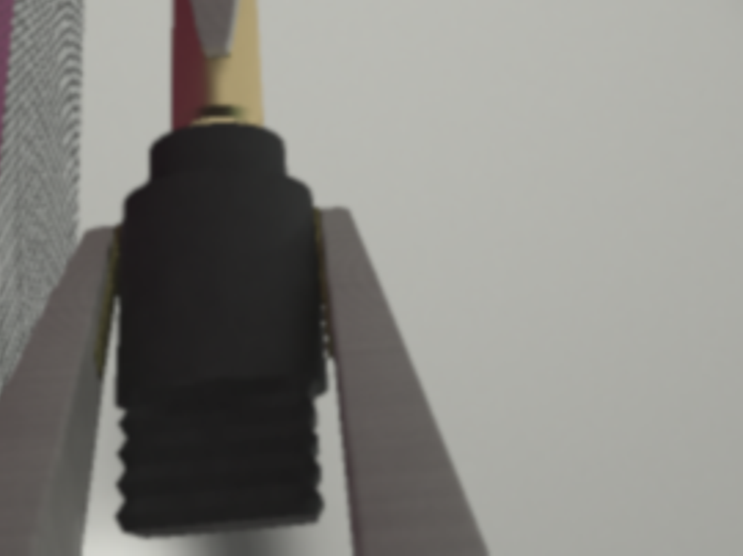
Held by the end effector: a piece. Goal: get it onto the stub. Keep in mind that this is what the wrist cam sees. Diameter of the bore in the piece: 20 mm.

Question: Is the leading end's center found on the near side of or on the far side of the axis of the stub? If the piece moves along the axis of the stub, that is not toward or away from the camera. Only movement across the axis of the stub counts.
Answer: Near side
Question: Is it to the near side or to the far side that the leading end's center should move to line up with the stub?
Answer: Far side
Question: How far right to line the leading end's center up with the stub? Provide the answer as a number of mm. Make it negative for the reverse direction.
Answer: 0
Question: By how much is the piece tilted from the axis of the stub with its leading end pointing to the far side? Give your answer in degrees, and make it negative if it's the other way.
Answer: 0
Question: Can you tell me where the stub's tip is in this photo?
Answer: (217, 133)
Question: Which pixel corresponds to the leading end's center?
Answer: (217, 148)
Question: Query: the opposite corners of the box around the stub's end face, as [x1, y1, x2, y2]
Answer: [179, 118, 255, 148]
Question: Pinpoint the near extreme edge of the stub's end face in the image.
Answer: (217, 118)
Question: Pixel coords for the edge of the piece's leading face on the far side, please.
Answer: (218, 173)
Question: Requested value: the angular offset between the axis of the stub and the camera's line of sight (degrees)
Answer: 67
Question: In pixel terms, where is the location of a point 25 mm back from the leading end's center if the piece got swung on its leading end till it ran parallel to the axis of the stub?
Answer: (220, 288)
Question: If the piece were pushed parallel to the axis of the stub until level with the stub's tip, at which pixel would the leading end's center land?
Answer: (216, 99)
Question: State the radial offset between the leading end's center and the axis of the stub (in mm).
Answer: 16
